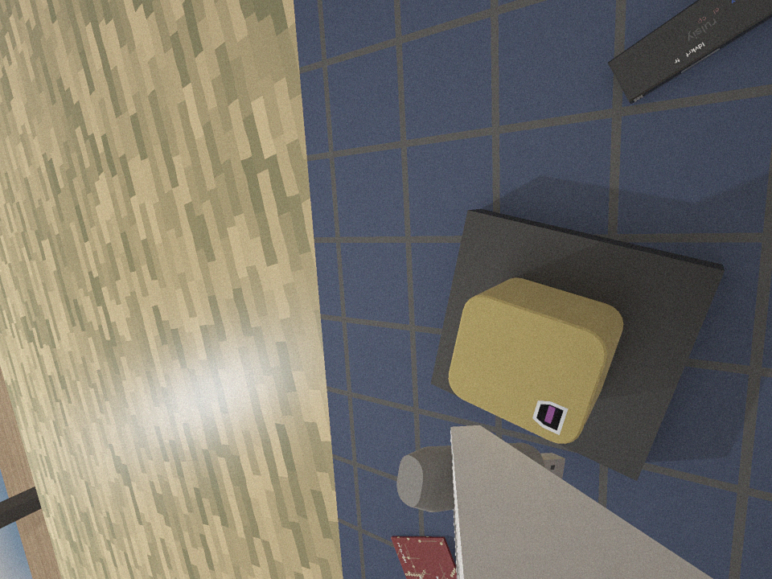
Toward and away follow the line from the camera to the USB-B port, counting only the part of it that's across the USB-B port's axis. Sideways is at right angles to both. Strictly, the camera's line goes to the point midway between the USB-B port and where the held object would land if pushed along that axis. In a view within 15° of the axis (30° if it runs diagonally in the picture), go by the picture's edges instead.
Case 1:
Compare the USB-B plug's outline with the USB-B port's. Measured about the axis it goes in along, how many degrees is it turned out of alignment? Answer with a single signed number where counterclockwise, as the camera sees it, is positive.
+14 degrees

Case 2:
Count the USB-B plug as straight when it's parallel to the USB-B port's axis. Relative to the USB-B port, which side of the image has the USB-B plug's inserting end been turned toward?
Right

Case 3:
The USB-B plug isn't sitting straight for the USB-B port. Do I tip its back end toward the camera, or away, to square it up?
Away

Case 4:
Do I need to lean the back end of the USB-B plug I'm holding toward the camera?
No.

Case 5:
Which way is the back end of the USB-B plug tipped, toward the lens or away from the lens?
Toward the lens

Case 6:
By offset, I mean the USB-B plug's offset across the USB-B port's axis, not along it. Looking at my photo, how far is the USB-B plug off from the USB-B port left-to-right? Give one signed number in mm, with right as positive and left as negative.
+8 mm

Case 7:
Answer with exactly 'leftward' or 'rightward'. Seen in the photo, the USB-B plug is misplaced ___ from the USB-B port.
rightward

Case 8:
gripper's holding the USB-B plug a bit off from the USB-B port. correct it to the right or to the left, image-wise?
to the left
